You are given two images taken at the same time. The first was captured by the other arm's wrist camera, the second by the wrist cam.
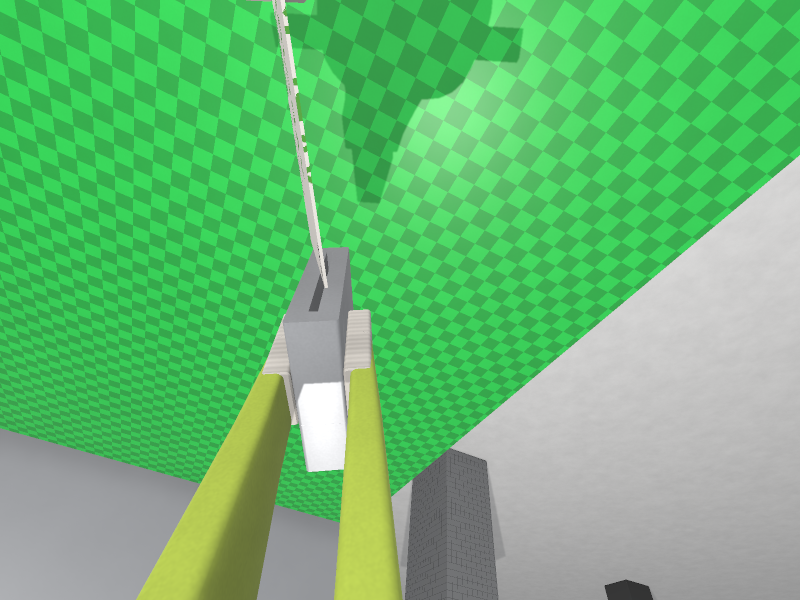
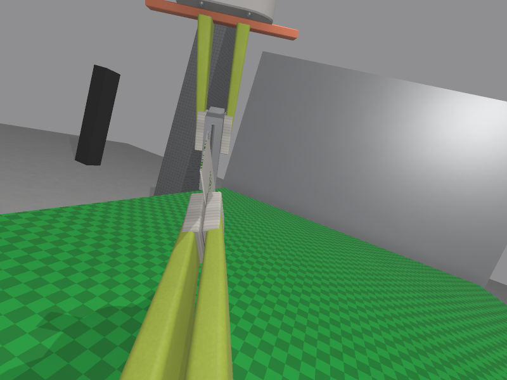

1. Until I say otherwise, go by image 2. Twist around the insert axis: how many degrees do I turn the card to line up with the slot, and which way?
11.6°, clockwise
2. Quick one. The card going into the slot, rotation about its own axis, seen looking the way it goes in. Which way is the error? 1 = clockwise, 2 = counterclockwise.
2
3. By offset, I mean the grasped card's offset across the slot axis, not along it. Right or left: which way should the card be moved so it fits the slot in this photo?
left
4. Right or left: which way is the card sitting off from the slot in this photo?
right
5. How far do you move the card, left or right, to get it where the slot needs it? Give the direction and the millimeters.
1.9 mm left
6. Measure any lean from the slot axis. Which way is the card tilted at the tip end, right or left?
Left
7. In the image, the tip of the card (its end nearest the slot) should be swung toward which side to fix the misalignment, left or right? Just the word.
right
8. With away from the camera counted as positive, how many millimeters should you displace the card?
-2.6 mm
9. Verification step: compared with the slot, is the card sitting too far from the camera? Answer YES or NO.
YES
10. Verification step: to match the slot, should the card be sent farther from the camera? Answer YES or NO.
NO
